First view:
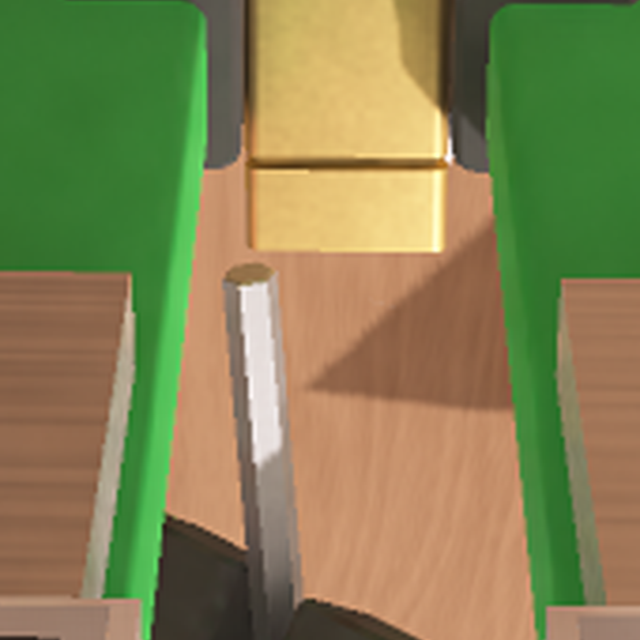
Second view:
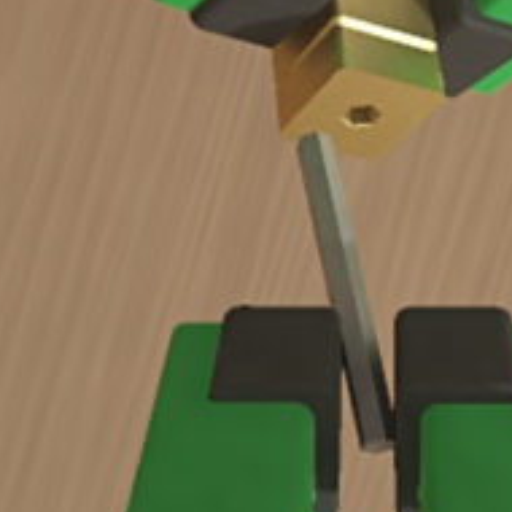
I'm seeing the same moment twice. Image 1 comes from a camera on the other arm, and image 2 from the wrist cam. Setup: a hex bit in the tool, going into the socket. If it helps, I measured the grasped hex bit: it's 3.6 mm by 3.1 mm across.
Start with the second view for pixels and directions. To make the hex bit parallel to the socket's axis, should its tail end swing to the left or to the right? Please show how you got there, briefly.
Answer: Tip at (313,140)
30 mm back along its center line: (376,428)
If it were straight, that would be at (346,430)
The difference has a component of 30.1 px to the right
At about 11.63 px/mm, that's 30.1 / 11.63 = 2.6 mm
Its tail end leans asin(2.6 / 30) = 5° that way, so its tip points to the left
Final answer: Left
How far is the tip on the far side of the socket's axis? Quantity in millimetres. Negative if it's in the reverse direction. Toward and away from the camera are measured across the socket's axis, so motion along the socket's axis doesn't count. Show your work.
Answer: The second view: tip at (313,140), socket at (361,116)
The first view: tip at (249,272), socket at (346,206)
Let g be the gap along the axis, d the offset away from the second view's camera, and s the offset to the right in the second view
s ≈ -5.0 mm
In the second view it looks 1.6 mm out along the axis: 0.83 g + 0.56 d + 0.01 s = 1.6
In the first view it looks 4.2 mm out along the axis: 0.91 g - 0.34 d + 0.24 s = 4.2
Solving: g = 4.5 mm, d = -3.8 mm
Final answer: -3.8
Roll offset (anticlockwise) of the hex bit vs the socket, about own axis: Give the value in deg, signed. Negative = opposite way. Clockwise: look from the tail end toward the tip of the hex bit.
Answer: 17
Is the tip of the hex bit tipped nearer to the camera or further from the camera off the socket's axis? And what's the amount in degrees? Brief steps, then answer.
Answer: If it were straight, the hex bit would be seen about 57° from end-on
It's seen about 58° from end-on
Its tail end leans 58 - 57 = 1° further from the camera, so its tip points nearer to the camera
Final answer: 1° nearer
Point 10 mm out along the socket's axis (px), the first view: (345,349)
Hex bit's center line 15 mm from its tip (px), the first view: (267,486)
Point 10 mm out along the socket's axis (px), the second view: (373,202)
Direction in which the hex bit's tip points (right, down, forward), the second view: [-0.18, -0.83, 0.52]
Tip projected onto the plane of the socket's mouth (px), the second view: (308,101)
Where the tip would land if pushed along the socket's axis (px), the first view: (248,206)
